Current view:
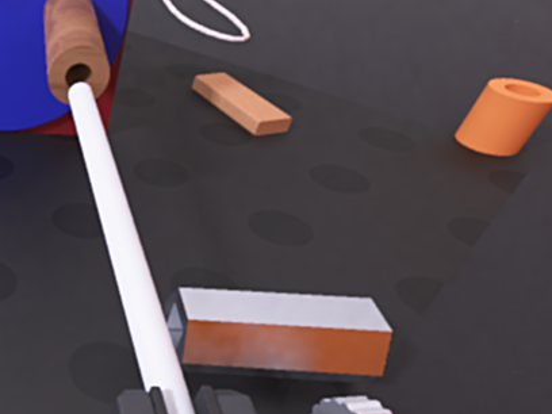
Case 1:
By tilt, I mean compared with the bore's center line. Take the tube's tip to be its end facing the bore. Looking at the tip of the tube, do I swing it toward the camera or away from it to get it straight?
Away

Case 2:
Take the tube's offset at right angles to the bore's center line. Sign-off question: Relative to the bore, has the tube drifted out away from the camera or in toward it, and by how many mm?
Out away from the camera, 2.3 mm

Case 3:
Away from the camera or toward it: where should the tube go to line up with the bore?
Toward it

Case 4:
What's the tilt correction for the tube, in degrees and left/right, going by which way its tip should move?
4° right

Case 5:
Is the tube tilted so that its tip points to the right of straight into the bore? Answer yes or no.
no

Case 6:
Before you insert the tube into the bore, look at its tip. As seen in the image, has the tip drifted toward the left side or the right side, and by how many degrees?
The left side, 4 degrees
